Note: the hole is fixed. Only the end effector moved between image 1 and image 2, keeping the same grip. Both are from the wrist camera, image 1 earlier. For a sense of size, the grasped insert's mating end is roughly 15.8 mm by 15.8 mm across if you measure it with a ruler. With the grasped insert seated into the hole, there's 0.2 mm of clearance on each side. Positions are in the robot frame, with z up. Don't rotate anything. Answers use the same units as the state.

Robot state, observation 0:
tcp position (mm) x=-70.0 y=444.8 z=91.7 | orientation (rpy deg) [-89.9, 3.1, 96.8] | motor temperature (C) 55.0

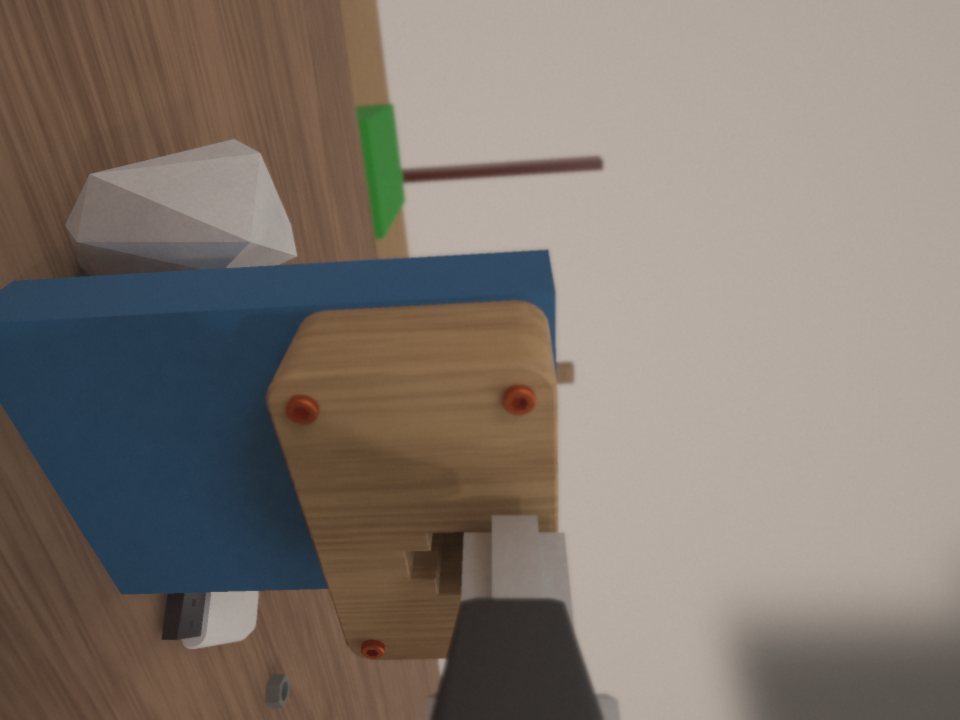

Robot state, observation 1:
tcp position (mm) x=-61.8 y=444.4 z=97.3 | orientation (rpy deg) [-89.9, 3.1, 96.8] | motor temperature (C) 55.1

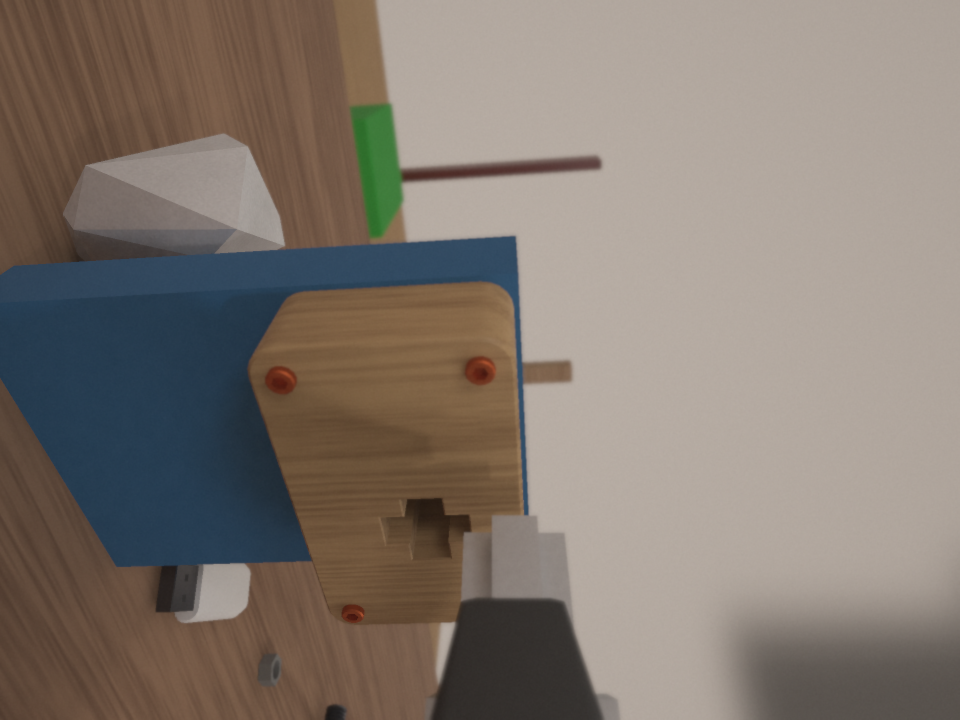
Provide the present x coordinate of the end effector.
-61.8 mm

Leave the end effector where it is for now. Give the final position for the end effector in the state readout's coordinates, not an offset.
x=-61.8 y=444.4 z=97.3
